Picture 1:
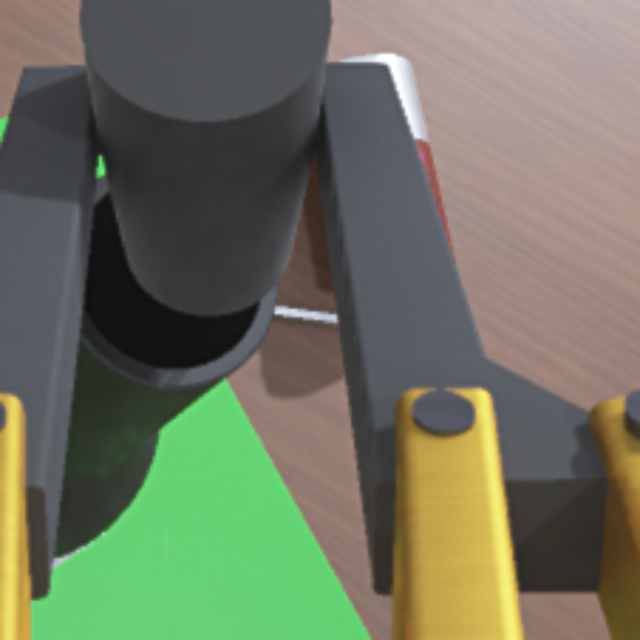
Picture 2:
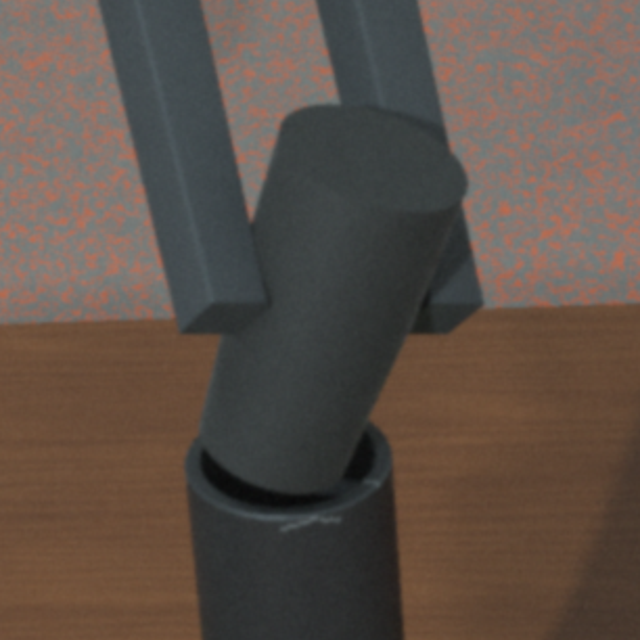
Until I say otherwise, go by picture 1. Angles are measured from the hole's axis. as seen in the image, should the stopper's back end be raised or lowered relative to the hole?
it should be lowered.
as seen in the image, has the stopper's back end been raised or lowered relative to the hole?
it's been raised.
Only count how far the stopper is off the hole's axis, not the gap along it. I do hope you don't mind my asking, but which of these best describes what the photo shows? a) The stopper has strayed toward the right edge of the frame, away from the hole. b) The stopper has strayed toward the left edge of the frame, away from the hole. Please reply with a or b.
a
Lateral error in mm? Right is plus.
3 mm
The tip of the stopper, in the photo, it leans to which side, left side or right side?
right
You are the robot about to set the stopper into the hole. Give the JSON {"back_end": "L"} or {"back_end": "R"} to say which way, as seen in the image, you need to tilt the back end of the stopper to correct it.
{"back_end": "R"}
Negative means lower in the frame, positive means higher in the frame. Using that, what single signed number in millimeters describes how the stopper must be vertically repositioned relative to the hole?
-3 mm
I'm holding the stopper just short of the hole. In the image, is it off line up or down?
up
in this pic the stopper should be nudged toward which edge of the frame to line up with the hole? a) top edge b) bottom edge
b
